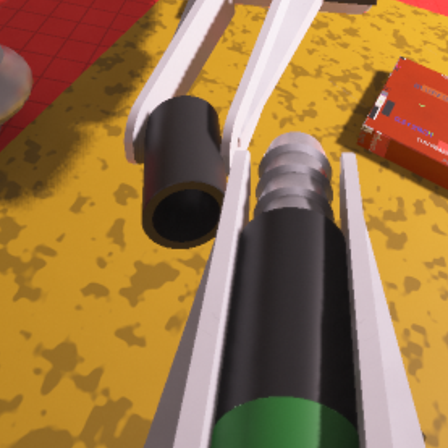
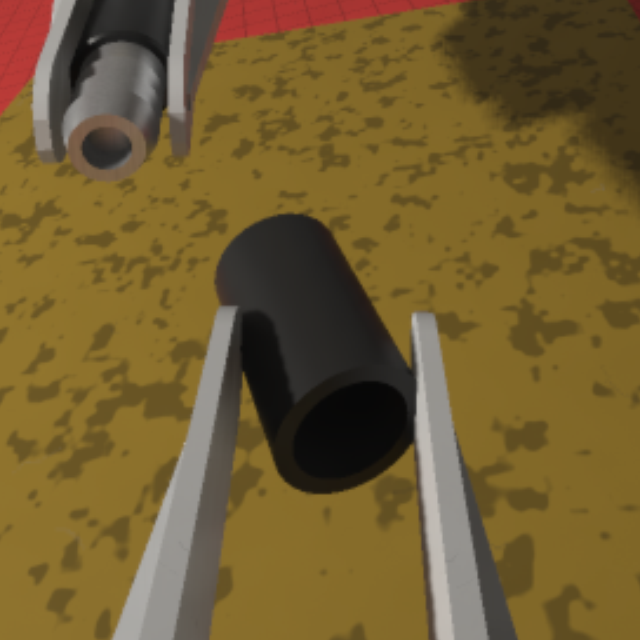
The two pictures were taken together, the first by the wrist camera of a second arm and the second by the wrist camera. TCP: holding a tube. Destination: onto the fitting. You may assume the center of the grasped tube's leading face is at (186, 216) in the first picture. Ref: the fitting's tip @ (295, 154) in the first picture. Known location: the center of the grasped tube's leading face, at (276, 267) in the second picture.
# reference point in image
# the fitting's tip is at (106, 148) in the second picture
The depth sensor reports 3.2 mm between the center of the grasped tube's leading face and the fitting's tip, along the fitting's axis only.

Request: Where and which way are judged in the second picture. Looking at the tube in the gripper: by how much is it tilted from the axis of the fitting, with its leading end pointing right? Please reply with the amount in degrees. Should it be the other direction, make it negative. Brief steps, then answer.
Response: Leading end at (276, 267)
30 mm back along its center line: (346, 420)
If it were straight, that would be at (292, 429)
The difference has a component of 55.1 px right
At about 7.89 px/mm, that's 55.1 / 7.89 = 7.0 mm
Its rear end leans asin(7.0 / 30) = 13° that way, so its leading end points left
=> -13

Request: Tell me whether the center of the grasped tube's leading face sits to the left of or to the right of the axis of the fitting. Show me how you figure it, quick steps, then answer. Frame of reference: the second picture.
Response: Leading end at (276, 267), fitting at (106, 148)
Gap along the axis ≈ 3.2 mm
Pushed straight on, it lands at (275, 253)
Its miss has a component of 173.4 px right
Scale that way ≈ 6.44 px/mm
Offset = 173.4 / 6.44 = 26.9 mm
=> Right

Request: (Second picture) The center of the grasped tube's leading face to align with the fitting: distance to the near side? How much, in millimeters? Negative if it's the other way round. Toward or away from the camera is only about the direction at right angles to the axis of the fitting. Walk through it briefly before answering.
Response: The second picture: leading end at (276, 267), fitting at (106, 148)
The first picture: leading end at (186, 216), fitting at (295, 154)
Let g be the gap along the axis, d the offset away from the second picture's camera, and s the offset to the right in the second picture
s ≈ 26.9 mm
In the second picture it looks 13.1 mm out along the axis: 0.54 g + 0.83 d - 0.16 s = 13.1
In the first picture it looks -14.1 mm out along the axis: 0.67 g - 0.74 d - 0.09 s = -14.1
Solving: g = 3.3 mm, d = 18.8 mm
=> +18.8
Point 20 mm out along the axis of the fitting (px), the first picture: (297, 95)
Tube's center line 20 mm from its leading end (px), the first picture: (184, 155)
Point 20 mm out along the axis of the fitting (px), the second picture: (87, 232)
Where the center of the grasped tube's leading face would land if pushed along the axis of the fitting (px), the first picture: (183, 227)
